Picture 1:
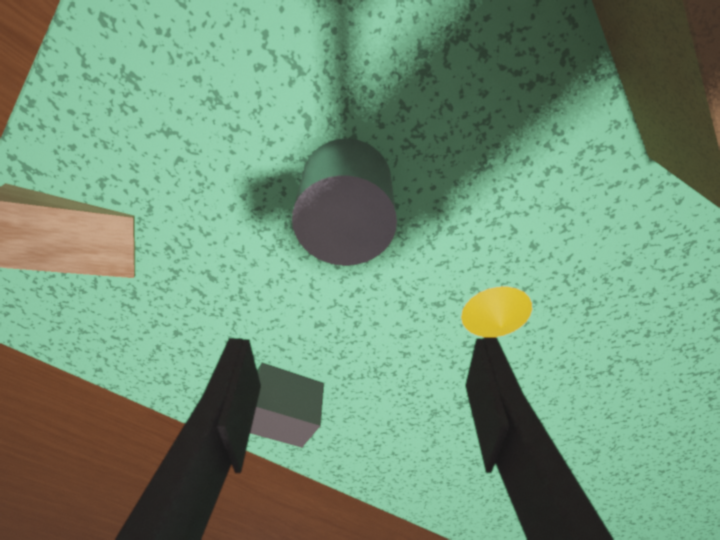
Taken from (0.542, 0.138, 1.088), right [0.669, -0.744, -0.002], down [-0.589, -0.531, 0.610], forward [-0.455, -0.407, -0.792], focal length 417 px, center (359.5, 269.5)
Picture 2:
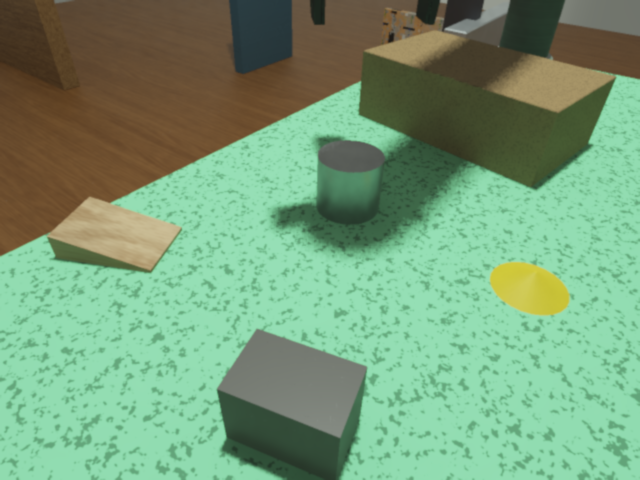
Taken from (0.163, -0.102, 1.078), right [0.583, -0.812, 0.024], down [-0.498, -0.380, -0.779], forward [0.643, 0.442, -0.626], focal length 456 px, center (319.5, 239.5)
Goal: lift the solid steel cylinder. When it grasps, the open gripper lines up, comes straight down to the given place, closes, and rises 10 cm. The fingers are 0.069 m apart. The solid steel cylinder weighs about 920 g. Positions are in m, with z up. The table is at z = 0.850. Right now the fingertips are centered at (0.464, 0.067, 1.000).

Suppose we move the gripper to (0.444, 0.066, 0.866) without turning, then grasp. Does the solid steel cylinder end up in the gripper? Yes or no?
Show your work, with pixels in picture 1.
Open fingertips: (282, 204) and (397, 203)
Their height above the table: 0.016 m
Way in: clear.
The fingers overlap it by 0.034 m from their tips.
Width at the pads: 0.054 m
Once gripped, the pads press on it head-on.
Weight: about 920 g
Center of mass: (345, 201), 0.007 m horizontally from the middle of where it's gripped
The pads can hold that.
Answer: Yes
